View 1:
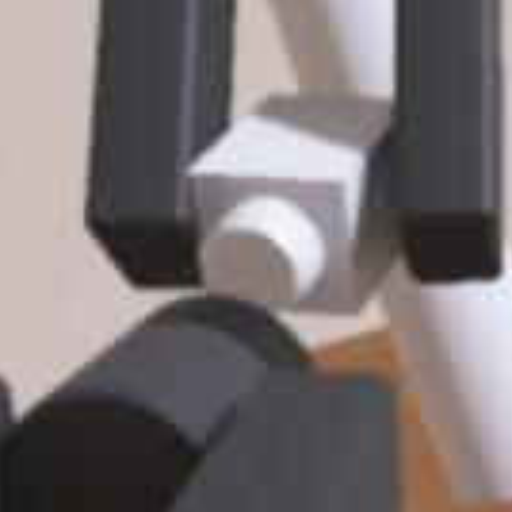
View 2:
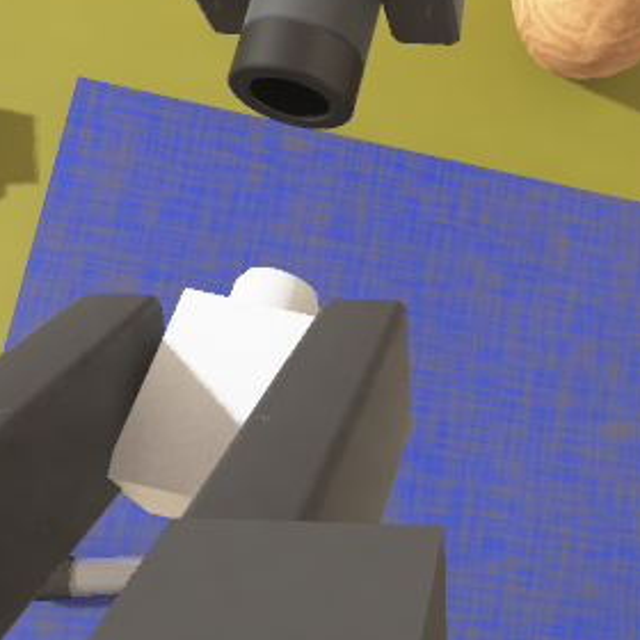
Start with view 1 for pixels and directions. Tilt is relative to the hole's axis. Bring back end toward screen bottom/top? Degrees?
Toward screen bottom, 9.0°
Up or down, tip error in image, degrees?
Down 9.0°
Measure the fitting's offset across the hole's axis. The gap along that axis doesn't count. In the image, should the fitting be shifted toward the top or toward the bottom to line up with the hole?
Toward the bottom
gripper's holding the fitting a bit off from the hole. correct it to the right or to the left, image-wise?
to the right
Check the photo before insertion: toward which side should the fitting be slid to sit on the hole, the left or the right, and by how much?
The right, 7 mm
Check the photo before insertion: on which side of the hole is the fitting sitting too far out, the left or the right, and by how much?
The left, 7 mm
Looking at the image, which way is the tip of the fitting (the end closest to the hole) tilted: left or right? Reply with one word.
left
